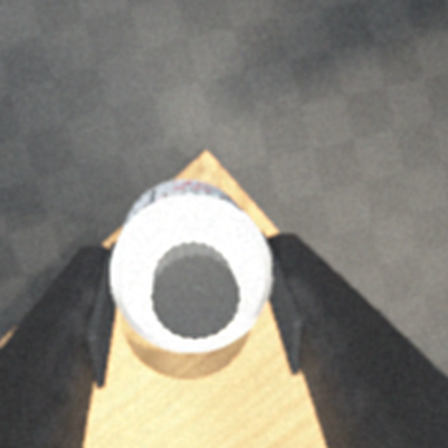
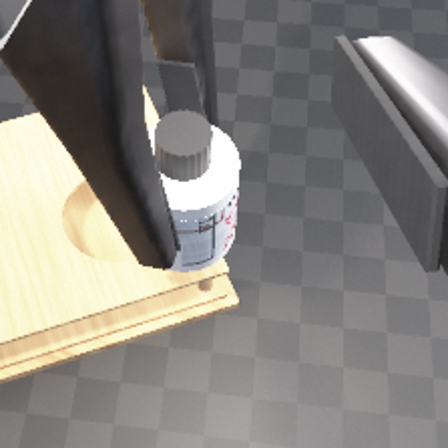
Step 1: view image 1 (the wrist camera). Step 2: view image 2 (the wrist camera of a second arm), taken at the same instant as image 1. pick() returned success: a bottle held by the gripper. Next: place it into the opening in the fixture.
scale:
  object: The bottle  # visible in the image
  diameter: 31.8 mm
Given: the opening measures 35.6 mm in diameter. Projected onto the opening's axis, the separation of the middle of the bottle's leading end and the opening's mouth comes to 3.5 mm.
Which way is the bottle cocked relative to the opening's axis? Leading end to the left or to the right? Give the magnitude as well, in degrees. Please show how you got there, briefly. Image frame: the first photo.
Leading end at (185, 240)
30 mm back along its center line: (190, 269)
If it were straight, that would be at (187, 270)
The difference has a component of 3.2 px to the right
At about 4.87 px/mm, that's 3.2 / 4.87 = 0.7 mm
Its tail end leans asin(0.7 / 30) = 1° that way, so its leading end points to the left
=> 1° left

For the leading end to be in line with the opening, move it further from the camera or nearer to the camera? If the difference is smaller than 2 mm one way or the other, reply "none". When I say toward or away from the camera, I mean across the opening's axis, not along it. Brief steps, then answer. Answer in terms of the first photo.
The first photo: leading end at (185, 240), opening at (186, 321)
The second photo: leading end at (183, 230), opening at (116, 214)
Let g be the gap along the axis, d the offset away from the first photo's camera, and s the offset to the right in the first photo
s ≈ 0.8 mm
In the first photo it looks -20.6 mm out along the axis: 0.34 g + 0.94 d - 0.01 s = -20.6
In the second photo it looks -7.0 mm out along the axis: 0.56 g + 0.36 d - 0.74 s = -7.0
Solving: g = 3.4 mm, d = -23.2 mm
=> further
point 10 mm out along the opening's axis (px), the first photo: (187, 334)
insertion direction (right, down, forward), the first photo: [-0.03, -0.29, 0.96]
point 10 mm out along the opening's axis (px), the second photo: (115, 196)
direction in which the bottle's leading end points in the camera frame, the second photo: [0.05, 0.61, 0.79]
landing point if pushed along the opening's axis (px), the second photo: (183, 236)
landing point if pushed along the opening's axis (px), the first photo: (185, 237)
